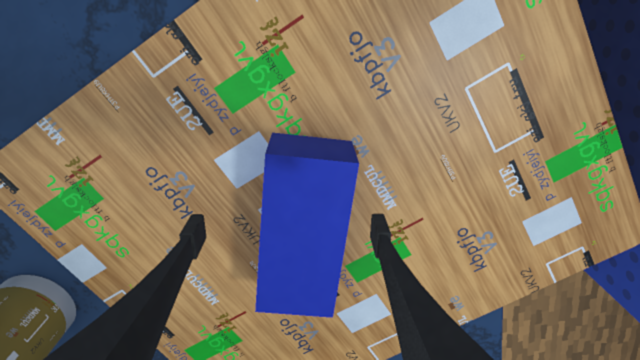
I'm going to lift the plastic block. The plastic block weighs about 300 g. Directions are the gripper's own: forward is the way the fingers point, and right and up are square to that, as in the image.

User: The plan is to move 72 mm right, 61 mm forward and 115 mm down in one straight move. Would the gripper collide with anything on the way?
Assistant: No
